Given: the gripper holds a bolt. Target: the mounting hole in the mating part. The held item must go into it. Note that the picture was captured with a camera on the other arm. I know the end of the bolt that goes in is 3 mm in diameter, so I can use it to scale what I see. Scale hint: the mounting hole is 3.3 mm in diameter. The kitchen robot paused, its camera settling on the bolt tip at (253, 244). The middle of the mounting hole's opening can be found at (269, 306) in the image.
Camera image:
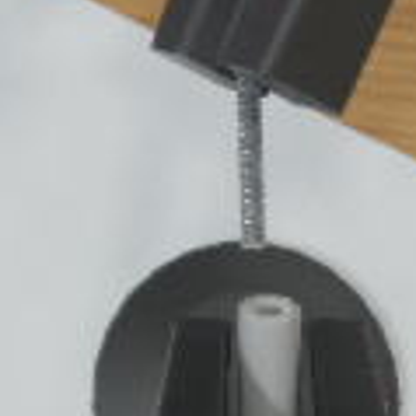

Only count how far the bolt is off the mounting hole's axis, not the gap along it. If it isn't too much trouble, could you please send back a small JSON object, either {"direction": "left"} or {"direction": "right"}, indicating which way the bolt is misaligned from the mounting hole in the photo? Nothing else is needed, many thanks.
{"direction": "left"}

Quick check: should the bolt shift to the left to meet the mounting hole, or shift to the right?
It should shift to the right.

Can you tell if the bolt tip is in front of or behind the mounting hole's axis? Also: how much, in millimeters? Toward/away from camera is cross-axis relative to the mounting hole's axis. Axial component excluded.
in front, 2 mm

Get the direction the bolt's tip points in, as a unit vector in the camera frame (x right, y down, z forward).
[0.04, 0.99, 0.14]

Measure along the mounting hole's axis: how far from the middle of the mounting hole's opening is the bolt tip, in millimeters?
8 mm

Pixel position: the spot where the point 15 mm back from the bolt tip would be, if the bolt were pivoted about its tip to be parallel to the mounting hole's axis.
(253, 116)

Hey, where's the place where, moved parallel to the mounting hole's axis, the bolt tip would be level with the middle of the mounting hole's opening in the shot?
(253, 312)

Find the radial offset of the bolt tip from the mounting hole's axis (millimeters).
3 mm
